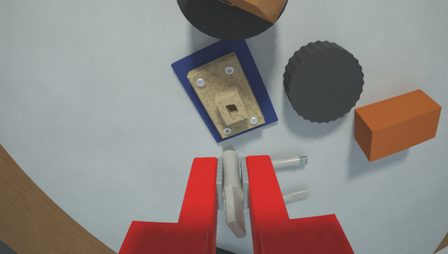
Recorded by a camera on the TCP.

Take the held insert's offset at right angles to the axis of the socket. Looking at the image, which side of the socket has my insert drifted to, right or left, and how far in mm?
Left, 2.0 mm
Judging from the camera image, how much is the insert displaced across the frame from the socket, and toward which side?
2.0 mm toward the left
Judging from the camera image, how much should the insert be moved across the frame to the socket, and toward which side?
2.0 mm toward the right
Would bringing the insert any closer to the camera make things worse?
No
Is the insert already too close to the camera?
No
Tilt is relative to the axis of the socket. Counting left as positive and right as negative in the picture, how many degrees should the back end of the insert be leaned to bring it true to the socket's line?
2°
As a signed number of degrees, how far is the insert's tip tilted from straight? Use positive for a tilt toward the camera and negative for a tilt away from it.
-5°
